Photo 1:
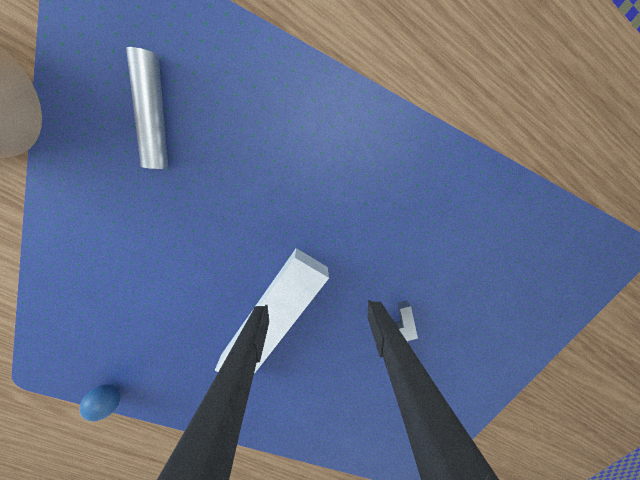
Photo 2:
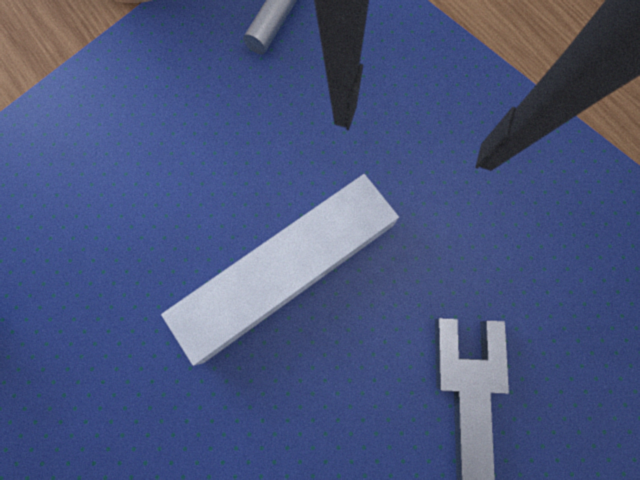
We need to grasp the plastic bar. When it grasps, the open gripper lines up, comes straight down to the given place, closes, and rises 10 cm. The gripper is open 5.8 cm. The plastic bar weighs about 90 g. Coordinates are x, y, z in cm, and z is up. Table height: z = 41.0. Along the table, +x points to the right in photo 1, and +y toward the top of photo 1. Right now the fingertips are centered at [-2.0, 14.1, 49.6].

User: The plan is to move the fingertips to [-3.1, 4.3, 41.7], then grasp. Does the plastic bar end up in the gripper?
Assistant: No

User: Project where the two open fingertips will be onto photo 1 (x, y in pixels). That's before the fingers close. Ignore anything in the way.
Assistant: [276, 345] and [334, 342]

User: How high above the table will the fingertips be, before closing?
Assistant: 0.7 cm

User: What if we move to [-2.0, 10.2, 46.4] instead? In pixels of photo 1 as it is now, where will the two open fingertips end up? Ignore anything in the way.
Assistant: [279, 328] and [355, 325]

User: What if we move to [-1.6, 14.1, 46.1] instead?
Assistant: [281, 282] and [362, 279]

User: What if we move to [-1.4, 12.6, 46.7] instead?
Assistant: [284, 304] and [365, 301]

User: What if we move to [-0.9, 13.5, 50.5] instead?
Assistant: [286, 331] and [388, 327]
